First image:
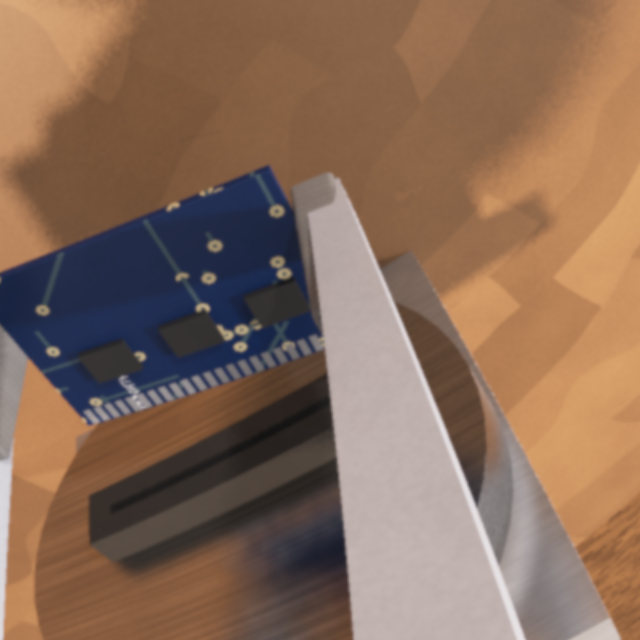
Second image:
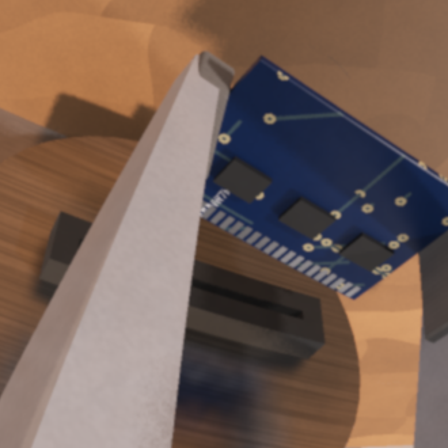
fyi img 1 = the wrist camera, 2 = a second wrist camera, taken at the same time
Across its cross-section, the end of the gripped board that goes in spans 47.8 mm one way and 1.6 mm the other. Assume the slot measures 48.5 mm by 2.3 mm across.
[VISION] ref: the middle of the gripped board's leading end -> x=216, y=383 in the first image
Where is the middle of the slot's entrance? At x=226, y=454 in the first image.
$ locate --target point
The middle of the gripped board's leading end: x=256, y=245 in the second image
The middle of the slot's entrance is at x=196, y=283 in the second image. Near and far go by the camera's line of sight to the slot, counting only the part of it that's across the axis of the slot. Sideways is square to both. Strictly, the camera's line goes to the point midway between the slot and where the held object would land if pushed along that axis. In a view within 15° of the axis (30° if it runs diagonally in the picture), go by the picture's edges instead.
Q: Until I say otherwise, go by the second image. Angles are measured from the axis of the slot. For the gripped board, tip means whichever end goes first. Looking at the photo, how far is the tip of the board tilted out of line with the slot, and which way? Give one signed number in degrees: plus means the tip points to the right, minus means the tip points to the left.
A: -7°

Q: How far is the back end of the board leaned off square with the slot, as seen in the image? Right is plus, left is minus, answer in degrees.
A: 7°

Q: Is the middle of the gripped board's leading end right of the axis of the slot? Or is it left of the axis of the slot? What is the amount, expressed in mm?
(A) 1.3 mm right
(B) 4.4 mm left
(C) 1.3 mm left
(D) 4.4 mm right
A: D

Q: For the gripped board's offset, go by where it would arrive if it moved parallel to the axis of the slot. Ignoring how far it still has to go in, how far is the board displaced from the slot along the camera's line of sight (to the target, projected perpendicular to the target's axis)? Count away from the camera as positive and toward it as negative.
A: +5.5 mm

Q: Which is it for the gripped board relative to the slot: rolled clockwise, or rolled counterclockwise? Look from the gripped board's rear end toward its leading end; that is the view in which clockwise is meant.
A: Clockwise

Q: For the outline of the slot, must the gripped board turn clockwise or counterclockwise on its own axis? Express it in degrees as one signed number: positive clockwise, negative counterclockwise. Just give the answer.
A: -7
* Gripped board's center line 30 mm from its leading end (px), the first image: x=127, y=256
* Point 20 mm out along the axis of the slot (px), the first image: x=160, y=387
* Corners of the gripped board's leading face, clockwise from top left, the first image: x=92, y=419, x=352, y=332, x=354, y=339, x=91, y=426
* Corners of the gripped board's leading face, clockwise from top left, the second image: x=151, y=181, x=351, y=293, x=351, y=299, x=149, y=187
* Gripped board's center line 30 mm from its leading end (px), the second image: x=359, y=154
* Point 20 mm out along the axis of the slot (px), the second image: x=243, y=223
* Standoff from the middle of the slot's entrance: 12.9 mm
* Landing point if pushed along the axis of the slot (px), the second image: x=226, y=282
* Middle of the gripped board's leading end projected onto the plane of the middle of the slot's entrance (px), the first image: x=256, y=426
